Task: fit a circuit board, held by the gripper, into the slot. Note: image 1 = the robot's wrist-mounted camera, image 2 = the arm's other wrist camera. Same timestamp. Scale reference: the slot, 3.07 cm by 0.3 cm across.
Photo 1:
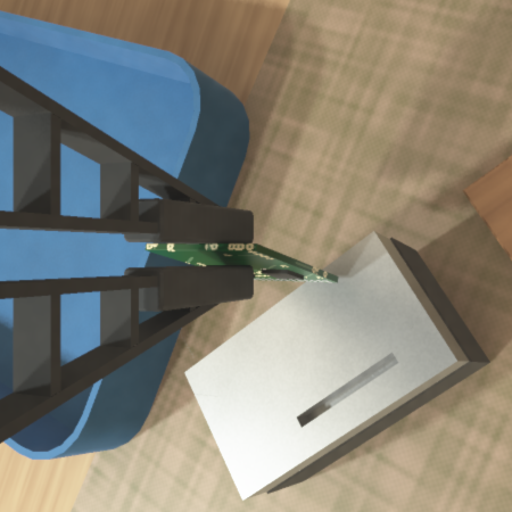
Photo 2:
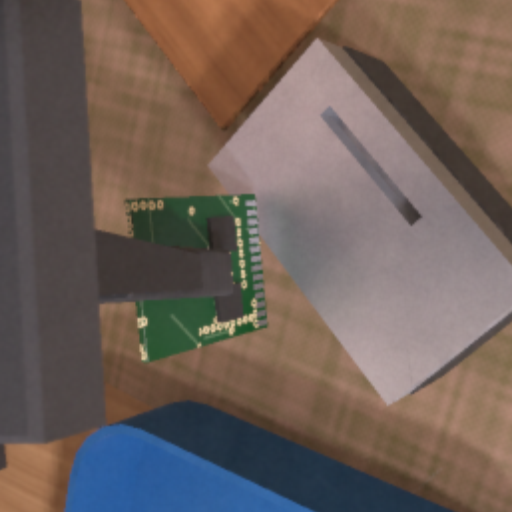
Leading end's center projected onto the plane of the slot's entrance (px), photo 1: [291, 279]
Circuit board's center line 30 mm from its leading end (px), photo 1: [221, 255]
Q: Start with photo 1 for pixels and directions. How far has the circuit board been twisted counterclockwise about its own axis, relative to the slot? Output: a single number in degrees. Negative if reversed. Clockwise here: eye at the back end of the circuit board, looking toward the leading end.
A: -37
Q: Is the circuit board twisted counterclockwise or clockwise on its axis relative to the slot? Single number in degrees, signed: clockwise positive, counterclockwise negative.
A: 37
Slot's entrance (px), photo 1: [345, 390]
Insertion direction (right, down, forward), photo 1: [0.43, 0.15, 0.89]
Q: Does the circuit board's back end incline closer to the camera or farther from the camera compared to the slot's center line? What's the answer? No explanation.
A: Farther
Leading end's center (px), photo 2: [259, 261]
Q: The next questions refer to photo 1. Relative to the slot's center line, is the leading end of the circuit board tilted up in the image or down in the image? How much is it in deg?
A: Down, 3°
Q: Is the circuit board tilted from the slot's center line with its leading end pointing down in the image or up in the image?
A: Down
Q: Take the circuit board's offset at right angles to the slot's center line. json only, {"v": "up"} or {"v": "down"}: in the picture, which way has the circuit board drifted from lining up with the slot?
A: {"v": "up"}
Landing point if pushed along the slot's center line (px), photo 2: [263, 260]
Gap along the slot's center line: 1.6 mm
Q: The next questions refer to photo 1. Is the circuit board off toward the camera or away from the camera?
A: away from the camera
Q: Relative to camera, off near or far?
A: Far
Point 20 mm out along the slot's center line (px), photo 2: [324, 159]
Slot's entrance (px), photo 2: [369, 164]
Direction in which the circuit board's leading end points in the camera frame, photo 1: [0.45, 0.20, 0.87]
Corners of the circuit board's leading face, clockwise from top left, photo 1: [242, 273], [338, 276], [338, 283], [241, 279]
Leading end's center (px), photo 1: [288, 278]
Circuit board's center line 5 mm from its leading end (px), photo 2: [245, 263]
